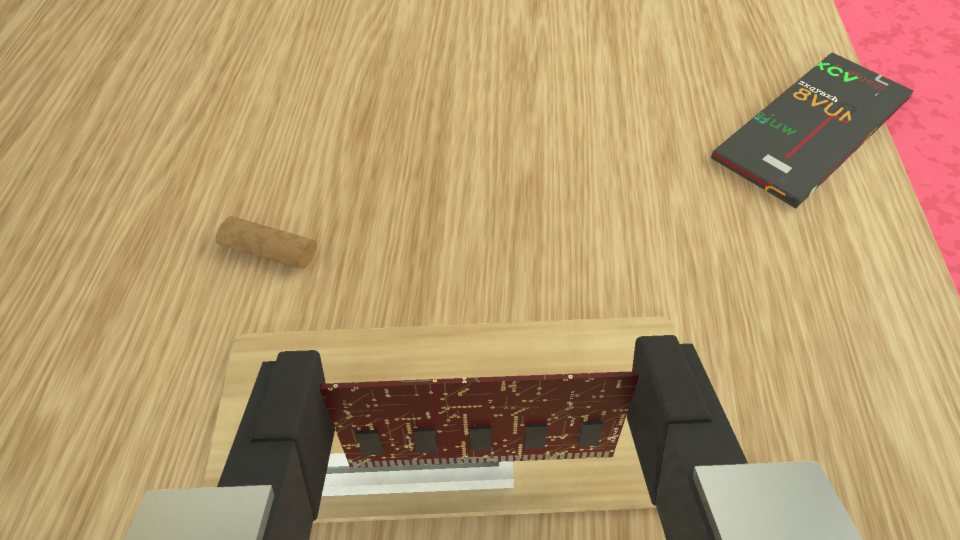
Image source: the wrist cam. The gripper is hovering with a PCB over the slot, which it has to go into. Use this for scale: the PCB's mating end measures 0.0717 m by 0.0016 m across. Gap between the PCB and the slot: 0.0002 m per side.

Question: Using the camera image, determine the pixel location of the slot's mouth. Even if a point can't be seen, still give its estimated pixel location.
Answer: (369, 468)
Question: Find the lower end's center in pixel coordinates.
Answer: (481, 460)
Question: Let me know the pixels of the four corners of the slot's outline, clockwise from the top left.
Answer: (244, 470), (495, 459), (495, 466), (242, 477)
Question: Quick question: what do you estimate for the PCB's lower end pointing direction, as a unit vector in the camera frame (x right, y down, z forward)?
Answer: [0.01, 0.63, 0.77]
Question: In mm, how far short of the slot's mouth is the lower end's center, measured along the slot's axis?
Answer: 4 mm
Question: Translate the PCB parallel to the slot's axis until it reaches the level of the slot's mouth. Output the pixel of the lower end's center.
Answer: (481, 465)
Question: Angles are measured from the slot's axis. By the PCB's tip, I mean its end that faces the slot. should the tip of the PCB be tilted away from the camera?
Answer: yes
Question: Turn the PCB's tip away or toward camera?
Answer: away
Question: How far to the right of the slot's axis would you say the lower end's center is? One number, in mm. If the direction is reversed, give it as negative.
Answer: 30
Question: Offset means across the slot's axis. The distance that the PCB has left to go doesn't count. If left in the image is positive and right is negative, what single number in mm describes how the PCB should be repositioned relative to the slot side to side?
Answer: +30 mm
